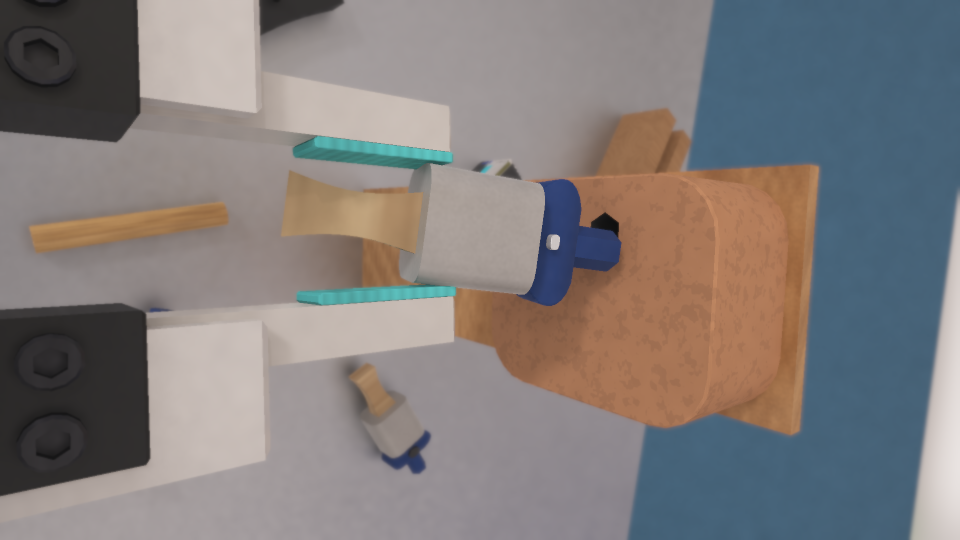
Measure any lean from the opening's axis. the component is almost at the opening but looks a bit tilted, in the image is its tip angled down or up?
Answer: its tip is angled down.
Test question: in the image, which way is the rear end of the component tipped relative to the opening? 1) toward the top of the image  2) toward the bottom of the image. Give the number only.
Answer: 1
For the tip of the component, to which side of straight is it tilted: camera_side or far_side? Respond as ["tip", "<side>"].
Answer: ["tip", "camera_side"]
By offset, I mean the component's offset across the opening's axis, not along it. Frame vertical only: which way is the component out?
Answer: Toward the bottom
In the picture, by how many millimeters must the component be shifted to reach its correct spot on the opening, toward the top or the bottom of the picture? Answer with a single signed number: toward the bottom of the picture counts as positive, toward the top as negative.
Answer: -3.7 mm
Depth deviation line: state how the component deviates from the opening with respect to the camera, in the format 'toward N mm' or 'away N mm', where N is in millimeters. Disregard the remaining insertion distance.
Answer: toward 3.2 mm
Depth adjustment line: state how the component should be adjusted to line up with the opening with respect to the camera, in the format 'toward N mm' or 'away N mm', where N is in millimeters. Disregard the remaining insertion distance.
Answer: away 3.2 mm
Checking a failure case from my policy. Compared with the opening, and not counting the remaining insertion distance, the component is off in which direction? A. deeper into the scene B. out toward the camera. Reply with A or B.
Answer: B
